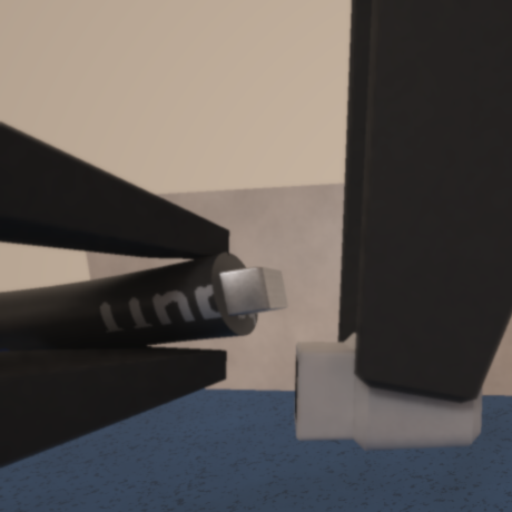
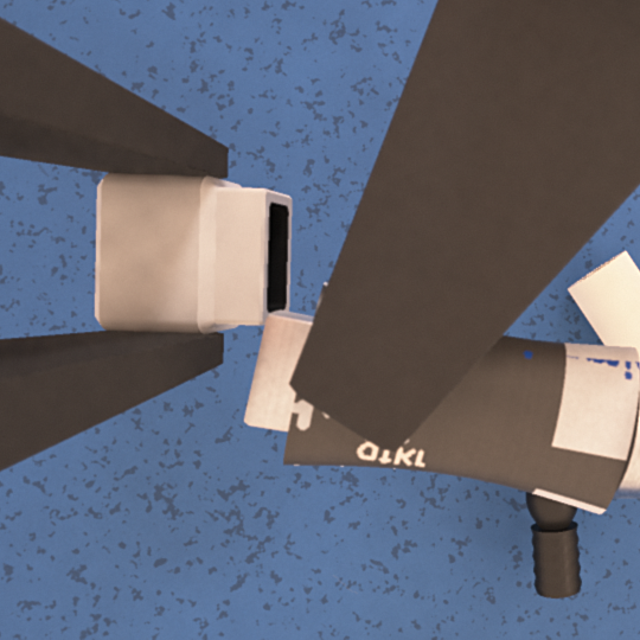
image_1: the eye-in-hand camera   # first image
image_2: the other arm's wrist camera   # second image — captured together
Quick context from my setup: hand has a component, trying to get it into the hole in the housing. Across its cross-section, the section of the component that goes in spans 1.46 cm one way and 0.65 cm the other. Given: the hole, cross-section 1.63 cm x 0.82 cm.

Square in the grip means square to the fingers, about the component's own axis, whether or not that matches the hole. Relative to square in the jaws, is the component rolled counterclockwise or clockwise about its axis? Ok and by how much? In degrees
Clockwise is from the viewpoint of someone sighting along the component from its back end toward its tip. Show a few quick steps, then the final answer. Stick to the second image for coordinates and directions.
Across its tip, its midline runs from (248, 416) to (271, 313)
Square in the fingers, that would run from (248, 416) to (270, 313)
So it's rolled about 1° clockwise
So: 1 degree clockwise
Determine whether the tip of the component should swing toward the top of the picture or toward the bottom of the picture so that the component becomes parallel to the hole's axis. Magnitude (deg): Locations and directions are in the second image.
10 degrees down
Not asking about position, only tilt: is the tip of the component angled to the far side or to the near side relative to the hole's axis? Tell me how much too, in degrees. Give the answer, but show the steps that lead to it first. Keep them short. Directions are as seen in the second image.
If it were straight, the component would be seen about 69° from end-on
It's seen about 82° from end-on
Its back end leans 82 - 69 = 13° to the far side, so its tip points to the near side
So: 13 degrees to the near side
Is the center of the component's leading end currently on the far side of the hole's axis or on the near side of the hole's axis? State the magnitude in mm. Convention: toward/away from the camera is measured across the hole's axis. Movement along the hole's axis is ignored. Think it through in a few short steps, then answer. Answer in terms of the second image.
The second image: tip at (259, 365), hole at (278, 257)
The first image: tip at (276, 288), hole at (296, 386)
Let g be the gap along the axis, d the offset away from the second image's camera, and s the offset downward in the second image
s ≈ 15.1 mm
In the second image it looks -1.9 mm out along the axis: 0.94 g + 0.35 d - 0.03 s = -1.9
In the first image it looks -15.4 mm across the axis (down is positive): 0.98 d - 0.19 s = -15.4
Solving: g = 3.2 mm, d = -12.8 mm
So: 12.8 mm to the near side
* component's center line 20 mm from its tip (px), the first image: (139, 309)
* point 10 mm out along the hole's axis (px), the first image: (216, 387)
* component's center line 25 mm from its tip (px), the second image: (446, 399)
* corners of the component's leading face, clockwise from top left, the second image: (266, 316), (274, 311), (252, 410), (243, 422)
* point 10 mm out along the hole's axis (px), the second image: (344, 260)
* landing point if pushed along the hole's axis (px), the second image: (236, 364)
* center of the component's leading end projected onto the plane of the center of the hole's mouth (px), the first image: (296, 289)
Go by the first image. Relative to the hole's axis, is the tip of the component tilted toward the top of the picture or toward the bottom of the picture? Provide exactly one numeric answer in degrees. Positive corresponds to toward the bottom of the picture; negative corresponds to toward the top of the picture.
-11
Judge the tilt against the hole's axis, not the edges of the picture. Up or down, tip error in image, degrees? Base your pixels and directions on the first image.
Up 11°
